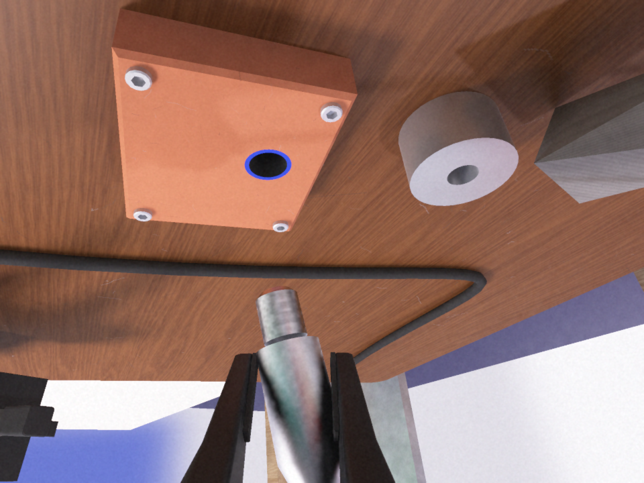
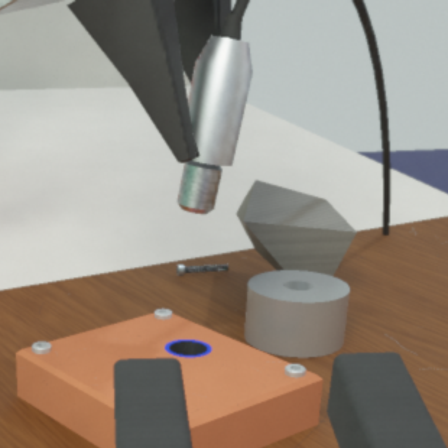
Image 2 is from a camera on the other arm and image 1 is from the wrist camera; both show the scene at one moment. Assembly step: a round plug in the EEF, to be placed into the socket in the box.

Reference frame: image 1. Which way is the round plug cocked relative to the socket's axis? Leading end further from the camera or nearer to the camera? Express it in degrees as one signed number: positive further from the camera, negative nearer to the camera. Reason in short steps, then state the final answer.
If it were straight, the round plug would be seen about 66° from end-on
It's seen about 72° from end-on
Its tail end leans 72 - 66 = 6° further from the camera, so its leading end points nearer to the camera
=> -6
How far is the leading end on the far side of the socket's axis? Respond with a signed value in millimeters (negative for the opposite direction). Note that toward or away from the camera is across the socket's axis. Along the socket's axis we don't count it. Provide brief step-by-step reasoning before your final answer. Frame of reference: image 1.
Image 1: leading end at (275, 291), socket at (268, 165)
Image 2: leading end at (194, 211), socket at (188, 348)
Let g be the gap along the axis, d the offset away from image 1's camera, and s the offset to the right in image 1
s ≈ 0.0 mm
In image 1 it looks 31.4 mm out along the axis: 0.77 g + 0.64 d = 31.4
In image 2 it looks 37.9 mm out along the axis: 0.93 g - 0.21 d + 0.32 s = 37.9
Solving: g = 40.8 mm, d = 0.0 mm
=> 0.0
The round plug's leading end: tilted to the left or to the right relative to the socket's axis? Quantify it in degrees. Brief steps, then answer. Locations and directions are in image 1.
Leading end at (275, 291)
30 mm back along its center line: (303, 416)
If it were straight, that would be at (282, 419)
The difference has a component of 21.7 px to the right
At about 4.56 px/mm, that's 21.7 / 4.56 = 4.8 mm
Its tail end leans asin(4.8 / 30) = 9° that way, so its leading end points to the left
=> 9° left
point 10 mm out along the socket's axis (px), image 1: (269, 192)
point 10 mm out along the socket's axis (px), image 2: (189, 316)
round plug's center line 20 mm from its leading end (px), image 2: (209, 137)
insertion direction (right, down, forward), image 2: [0.00, 0.91, 0.42]
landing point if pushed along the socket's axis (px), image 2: (188, 348)
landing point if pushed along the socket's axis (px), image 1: (268, 165)
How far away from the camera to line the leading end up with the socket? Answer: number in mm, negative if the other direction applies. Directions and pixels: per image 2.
0.0
